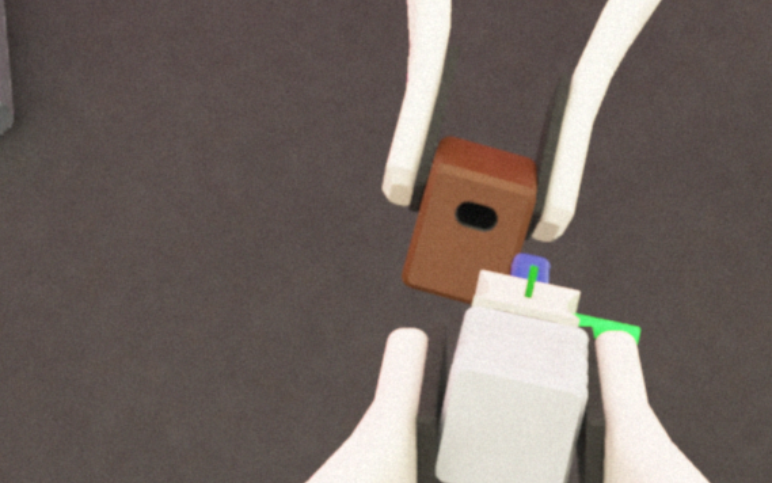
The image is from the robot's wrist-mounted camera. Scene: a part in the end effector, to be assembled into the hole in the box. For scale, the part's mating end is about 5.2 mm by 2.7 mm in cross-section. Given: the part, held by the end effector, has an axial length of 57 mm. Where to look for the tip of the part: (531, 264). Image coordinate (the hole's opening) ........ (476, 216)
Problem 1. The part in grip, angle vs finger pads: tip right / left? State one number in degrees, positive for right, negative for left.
3
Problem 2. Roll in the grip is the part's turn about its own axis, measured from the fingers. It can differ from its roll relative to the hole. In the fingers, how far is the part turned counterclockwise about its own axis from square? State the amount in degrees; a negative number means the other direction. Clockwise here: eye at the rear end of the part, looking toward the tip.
-11
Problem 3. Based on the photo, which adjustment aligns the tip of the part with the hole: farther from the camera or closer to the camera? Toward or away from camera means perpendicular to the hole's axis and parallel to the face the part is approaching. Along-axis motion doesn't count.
closer
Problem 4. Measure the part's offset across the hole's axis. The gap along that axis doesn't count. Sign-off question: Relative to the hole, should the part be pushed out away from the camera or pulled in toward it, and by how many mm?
In toward the camera, 2 mm
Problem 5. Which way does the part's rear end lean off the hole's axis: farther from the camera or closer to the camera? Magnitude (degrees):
closer, 2°
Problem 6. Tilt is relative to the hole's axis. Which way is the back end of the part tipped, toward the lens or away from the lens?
Toward the lens
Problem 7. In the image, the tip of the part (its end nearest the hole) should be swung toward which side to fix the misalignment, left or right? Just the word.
left
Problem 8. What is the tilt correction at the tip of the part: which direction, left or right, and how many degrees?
Left, 2°
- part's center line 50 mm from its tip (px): (511, 408)
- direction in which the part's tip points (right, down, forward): [0.08, -0.23, 0.97]
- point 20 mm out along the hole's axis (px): (469, 260)
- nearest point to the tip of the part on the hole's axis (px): (471, 247)
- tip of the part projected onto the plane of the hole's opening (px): (532, 232)
